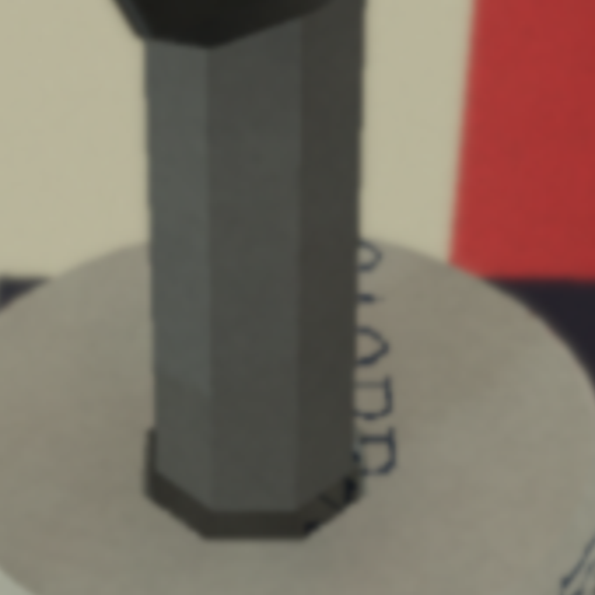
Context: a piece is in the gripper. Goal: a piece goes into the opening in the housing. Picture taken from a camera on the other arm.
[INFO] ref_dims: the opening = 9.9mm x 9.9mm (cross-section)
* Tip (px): (254, 450)
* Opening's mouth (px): (255, 462)
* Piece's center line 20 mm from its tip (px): (254, 80)
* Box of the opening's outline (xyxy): [146, 392, 363, 537]
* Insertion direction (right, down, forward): [-0.01, 0.85, 0.53]
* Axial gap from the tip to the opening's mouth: 0.7 mm
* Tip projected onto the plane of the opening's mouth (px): (254, 461)
